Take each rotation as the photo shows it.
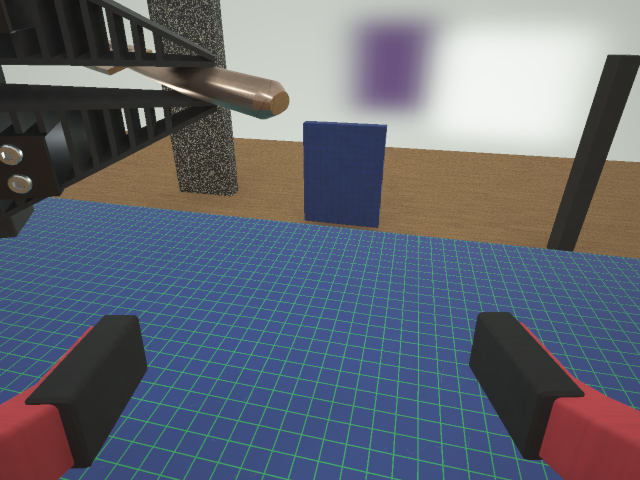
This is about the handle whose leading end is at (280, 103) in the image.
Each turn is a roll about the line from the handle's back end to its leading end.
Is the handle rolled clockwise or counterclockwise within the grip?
counterclockwise
